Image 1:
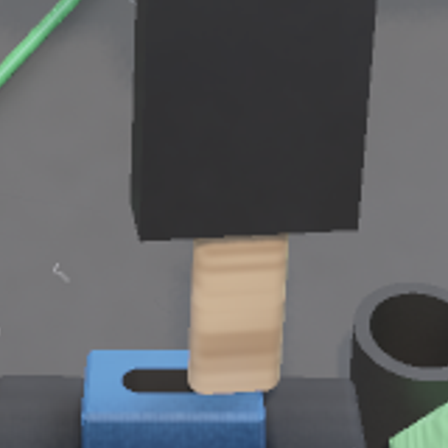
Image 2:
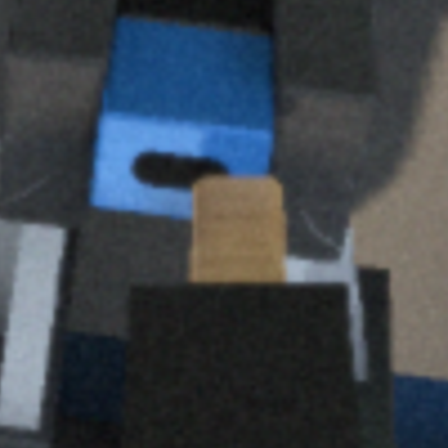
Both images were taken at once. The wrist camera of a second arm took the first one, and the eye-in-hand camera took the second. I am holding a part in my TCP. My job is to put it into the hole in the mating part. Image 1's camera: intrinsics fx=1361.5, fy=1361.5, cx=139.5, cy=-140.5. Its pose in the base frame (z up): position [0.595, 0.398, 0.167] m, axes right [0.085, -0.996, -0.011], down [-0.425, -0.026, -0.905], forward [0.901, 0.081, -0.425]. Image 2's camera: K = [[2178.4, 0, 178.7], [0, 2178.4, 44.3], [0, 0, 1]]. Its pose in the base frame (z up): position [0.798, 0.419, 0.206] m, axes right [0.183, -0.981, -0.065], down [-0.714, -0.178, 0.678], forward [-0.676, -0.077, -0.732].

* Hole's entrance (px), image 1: (172, 380)
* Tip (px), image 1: (233, 381)
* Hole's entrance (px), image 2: (180, 172)
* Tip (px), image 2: (237, 188)
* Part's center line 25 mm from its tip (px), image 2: (240, 409)
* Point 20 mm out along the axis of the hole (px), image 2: (169, 324)
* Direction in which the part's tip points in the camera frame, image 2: [0.01, -0.57, 0.82]
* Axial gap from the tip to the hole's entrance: 0.0003 m
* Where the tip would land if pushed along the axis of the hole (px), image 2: (237, 186)
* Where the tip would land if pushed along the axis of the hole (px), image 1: (233, 385)
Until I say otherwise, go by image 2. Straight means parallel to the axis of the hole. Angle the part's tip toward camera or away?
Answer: away
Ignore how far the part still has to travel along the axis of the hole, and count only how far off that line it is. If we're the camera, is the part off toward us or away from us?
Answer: away from us
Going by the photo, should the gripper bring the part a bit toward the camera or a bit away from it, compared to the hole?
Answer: A bit toward the camera, 1.1 mm.
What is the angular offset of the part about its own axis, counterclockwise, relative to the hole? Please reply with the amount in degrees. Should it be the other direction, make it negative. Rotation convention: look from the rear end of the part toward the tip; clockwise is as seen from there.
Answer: 8
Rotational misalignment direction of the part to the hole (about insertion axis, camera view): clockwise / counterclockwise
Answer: counterclockwise
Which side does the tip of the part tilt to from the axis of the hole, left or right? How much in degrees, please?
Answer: Left, 2°
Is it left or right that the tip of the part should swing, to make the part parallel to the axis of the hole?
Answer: Right
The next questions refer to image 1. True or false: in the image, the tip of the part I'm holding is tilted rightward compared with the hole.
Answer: False
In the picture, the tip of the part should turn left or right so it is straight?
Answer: right
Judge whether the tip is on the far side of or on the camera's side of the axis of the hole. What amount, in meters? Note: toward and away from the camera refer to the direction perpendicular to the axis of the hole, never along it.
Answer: Camera's side, 0.0005 m
